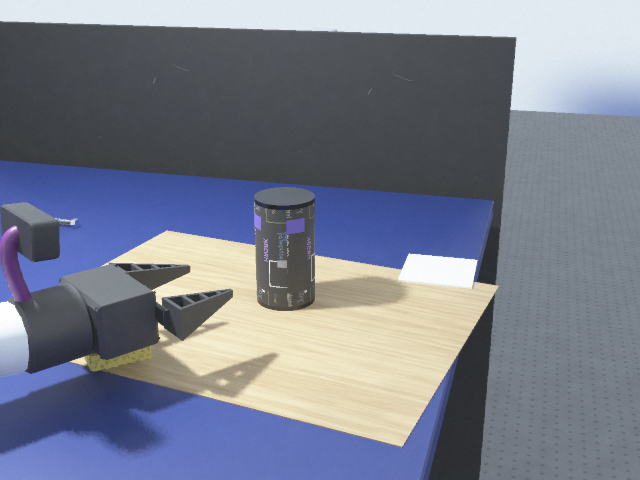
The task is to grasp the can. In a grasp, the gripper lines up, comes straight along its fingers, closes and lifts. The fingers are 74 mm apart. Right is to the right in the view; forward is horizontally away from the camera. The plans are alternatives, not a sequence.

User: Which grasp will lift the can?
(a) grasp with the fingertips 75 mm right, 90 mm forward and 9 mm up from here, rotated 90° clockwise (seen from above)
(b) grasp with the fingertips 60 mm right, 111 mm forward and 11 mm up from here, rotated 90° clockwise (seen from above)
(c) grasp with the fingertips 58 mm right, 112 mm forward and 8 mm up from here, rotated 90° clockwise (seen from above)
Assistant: (a)

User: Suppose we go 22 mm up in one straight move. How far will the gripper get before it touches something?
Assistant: All the way
